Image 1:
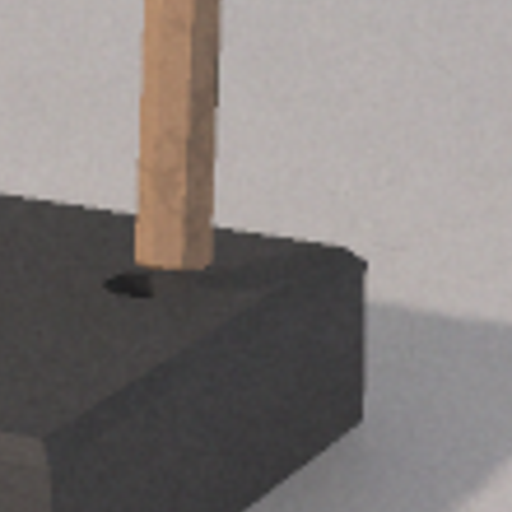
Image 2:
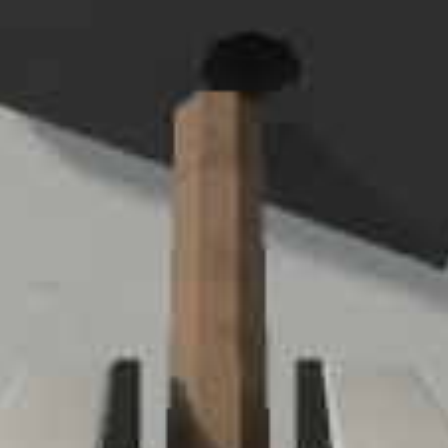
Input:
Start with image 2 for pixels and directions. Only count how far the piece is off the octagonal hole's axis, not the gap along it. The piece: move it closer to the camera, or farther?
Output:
Closer
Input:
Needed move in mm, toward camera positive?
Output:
3.4 mm
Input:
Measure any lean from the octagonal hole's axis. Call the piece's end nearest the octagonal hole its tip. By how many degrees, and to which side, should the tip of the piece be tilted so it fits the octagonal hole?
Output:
10° to the right
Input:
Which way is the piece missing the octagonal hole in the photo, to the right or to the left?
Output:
It's missing it to the left.
